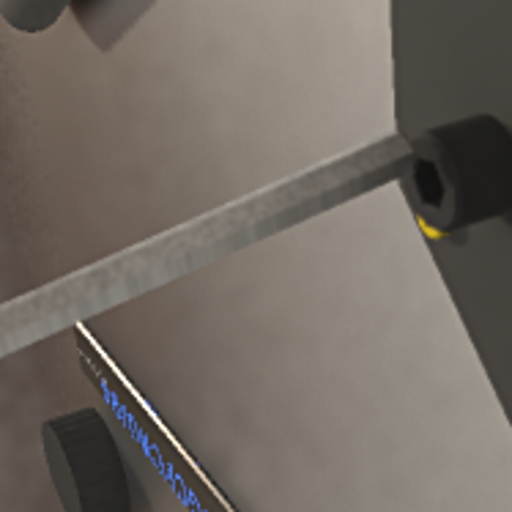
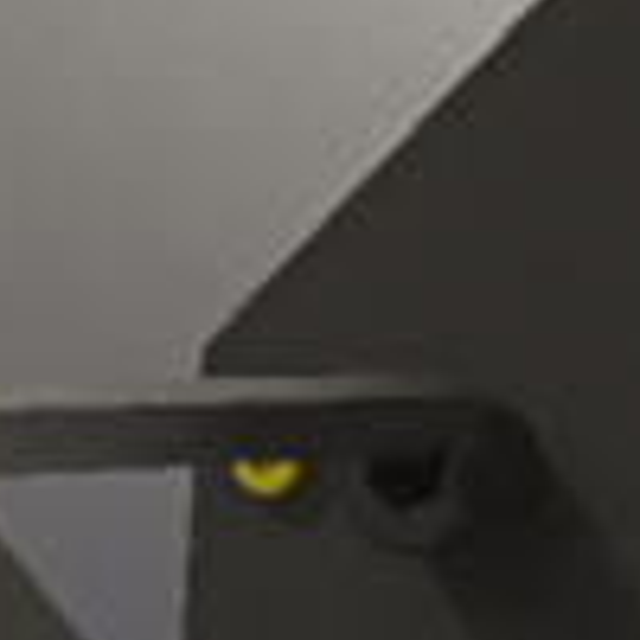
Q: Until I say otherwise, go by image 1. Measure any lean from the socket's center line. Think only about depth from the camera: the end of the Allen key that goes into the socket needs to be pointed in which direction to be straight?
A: Away from the camera
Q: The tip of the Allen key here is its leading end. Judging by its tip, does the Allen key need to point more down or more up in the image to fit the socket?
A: down
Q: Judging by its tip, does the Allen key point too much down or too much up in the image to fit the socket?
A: up
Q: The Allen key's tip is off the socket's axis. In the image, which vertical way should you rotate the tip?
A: Down
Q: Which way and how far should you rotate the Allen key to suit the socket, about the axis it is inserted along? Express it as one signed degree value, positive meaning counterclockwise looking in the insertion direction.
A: -8.8°
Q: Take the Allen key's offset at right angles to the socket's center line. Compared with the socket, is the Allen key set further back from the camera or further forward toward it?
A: Further forward
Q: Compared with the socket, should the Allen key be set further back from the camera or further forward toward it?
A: Further back
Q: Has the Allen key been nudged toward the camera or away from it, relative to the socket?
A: Toward it
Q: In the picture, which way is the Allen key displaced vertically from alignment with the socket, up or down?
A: Up
